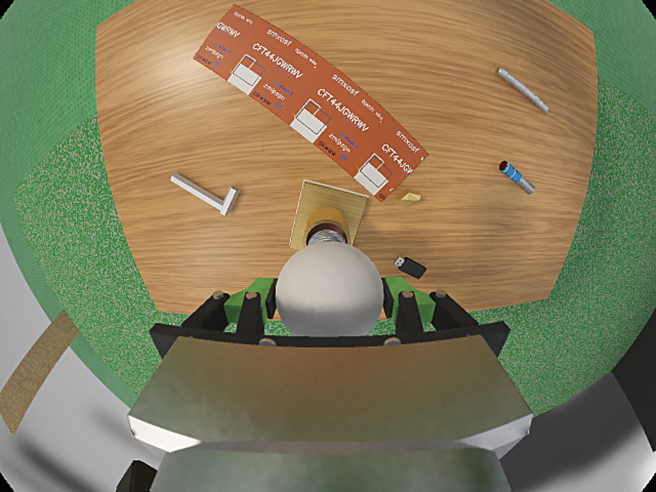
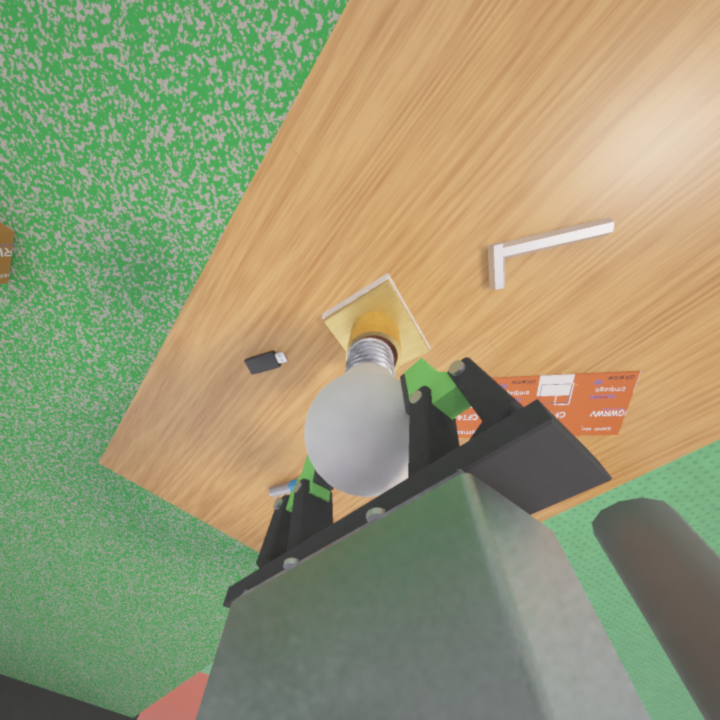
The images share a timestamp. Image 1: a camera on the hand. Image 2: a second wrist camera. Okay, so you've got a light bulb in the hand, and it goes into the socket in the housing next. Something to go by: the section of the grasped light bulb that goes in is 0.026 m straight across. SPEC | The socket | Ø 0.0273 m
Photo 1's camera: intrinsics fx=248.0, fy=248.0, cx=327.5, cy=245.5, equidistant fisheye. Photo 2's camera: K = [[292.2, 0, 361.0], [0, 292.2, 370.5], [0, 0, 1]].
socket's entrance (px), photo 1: x=326, y=242
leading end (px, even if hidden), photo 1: x=327, y=247
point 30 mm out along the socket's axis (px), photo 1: x=326, y=264
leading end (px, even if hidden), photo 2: x=370, y=357
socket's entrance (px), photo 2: x=373, y=357
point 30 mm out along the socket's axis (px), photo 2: x=372, y=387
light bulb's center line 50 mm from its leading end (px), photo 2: x=366, y=420
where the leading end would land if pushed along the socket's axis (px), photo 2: x=370, y=354
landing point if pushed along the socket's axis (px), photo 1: x=327, y=245
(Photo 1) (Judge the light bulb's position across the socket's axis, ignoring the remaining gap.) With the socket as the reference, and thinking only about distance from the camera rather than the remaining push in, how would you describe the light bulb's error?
Further from the camera than the target
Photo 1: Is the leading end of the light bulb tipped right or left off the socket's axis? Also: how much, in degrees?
left, 1°
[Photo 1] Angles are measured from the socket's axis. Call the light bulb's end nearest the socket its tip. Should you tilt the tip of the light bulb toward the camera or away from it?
toward
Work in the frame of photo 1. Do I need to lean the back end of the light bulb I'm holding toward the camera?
No.
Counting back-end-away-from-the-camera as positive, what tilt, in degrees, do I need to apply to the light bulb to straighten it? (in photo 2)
-2 degrees
